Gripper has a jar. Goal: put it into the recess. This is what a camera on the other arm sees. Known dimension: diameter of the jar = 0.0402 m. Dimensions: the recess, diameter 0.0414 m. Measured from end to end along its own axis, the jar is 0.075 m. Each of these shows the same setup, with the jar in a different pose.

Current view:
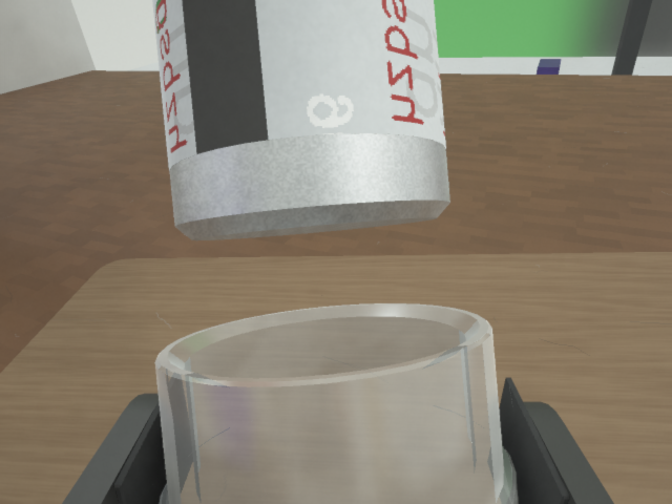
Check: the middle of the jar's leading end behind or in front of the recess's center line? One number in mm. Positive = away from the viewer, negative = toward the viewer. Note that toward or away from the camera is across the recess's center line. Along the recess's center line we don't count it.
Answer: 0
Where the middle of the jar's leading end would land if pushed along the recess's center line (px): [325, 329]

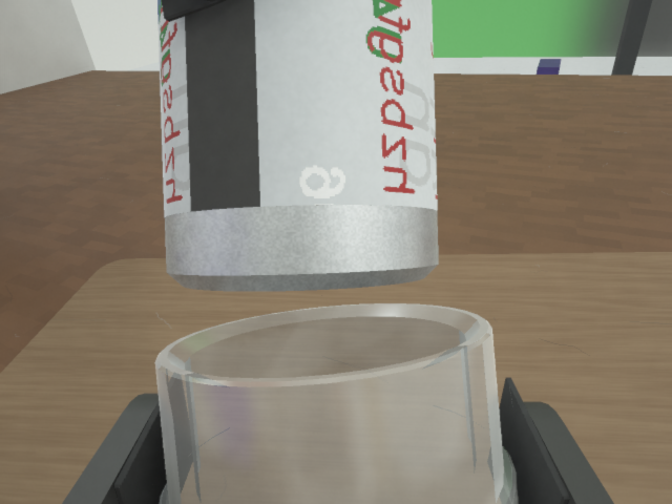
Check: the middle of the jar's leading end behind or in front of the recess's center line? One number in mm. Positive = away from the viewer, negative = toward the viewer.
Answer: 1
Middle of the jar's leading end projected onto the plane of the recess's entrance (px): [310, 330]

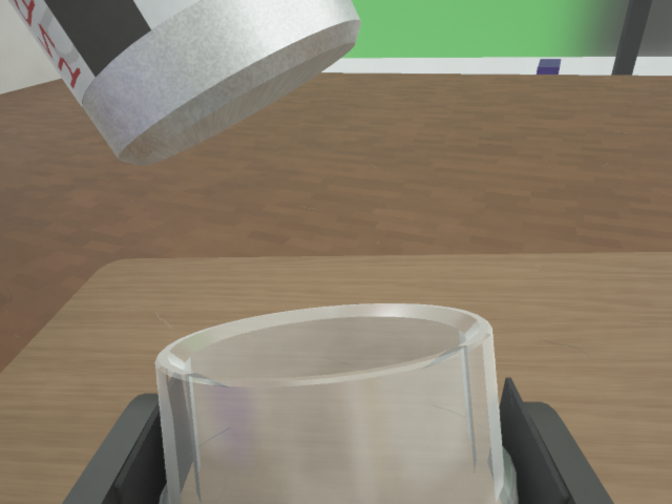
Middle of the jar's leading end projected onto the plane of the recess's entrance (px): [271, 334]
